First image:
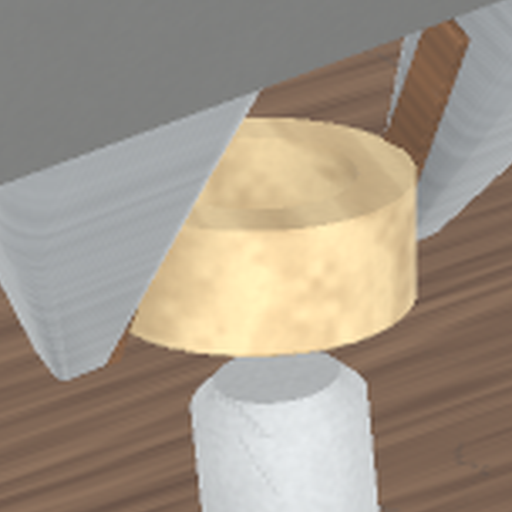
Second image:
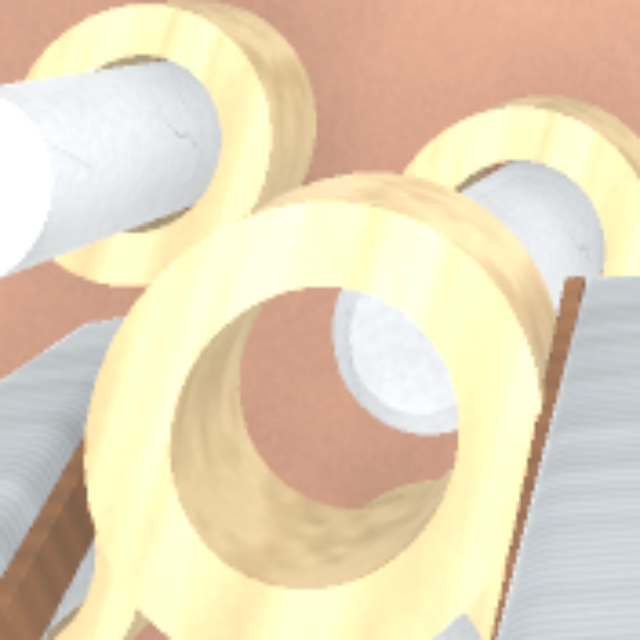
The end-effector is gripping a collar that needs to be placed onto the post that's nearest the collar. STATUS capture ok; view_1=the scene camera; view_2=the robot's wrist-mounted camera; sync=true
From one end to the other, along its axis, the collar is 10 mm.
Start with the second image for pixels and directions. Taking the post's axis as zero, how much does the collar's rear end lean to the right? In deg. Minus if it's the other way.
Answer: 6

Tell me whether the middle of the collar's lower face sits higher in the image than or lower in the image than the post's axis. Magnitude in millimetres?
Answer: 0.4 mm lower

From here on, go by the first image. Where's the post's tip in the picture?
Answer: [276, 375]

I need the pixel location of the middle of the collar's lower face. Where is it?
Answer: [258, 296]

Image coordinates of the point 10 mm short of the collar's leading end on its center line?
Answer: [256, 178]

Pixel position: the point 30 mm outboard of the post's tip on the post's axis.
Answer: [240, 28]

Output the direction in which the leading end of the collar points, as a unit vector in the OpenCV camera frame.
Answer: [-0.03, 0.95, 0.33]

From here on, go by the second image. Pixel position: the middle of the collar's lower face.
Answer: [365, 375]

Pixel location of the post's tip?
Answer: [421, 336]

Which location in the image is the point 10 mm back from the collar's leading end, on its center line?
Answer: [317, 432]

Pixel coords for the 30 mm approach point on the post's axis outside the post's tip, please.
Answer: [210, 522]

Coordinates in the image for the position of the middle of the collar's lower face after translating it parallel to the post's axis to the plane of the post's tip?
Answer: [405, 341]

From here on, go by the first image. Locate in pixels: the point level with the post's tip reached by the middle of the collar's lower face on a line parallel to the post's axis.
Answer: [266, 380]
